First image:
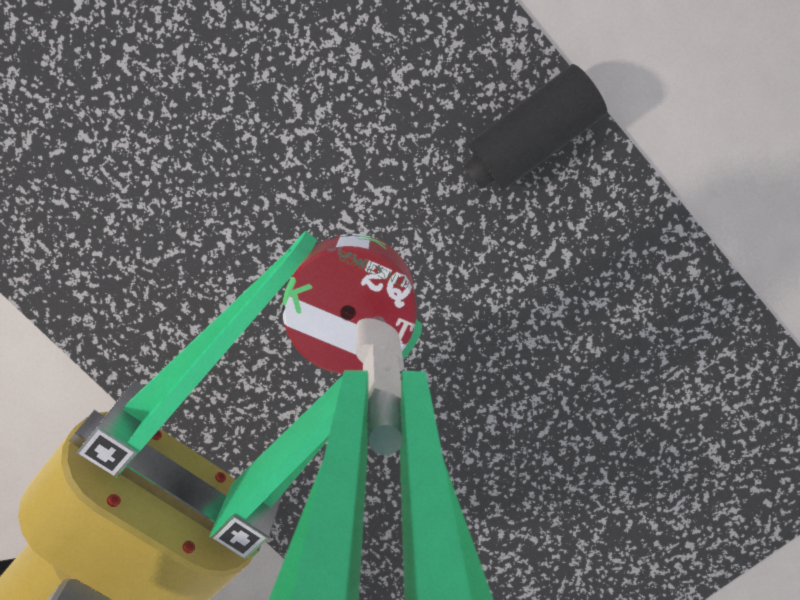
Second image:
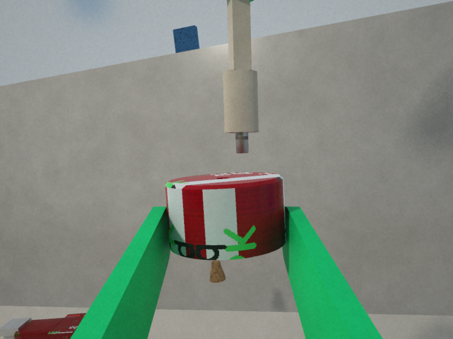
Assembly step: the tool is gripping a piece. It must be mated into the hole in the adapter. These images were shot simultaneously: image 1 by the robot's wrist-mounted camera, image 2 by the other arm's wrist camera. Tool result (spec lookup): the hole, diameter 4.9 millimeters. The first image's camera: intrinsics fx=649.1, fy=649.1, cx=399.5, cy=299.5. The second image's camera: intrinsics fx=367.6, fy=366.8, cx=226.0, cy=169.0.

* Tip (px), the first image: (377, 323)
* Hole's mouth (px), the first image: (348, 313)
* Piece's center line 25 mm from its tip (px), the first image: (379, 351)
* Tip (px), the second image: (242, 153)
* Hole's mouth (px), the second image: (223, 178)
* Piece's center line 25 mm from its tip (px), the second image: (240, 85)
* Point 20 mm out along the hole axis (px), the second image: (219, 122)
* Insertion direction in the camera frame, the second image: [0.06, 1.00, 0.08]
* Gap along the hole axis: 8.4 mm
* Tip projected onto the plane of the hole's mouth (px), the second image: (243, 175)
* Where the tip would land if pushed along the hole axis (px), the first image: (378, 315)
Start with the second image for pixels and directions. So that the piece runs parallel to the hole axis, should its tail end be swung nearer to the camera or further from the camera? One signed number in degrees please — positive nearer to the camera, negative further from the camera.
+1.4
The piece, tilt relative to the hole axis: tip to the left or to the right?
Left
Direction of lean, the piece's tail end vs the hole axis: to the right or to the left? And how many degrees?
Right, 1.6°
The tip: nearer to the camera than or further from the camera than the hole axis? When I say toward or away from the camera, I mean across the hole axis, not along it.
Further
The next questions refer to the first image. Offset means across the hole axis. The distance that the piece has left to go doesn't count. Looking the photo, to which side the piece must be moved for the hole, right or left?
Left
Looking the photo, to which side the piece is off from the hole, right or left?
Right
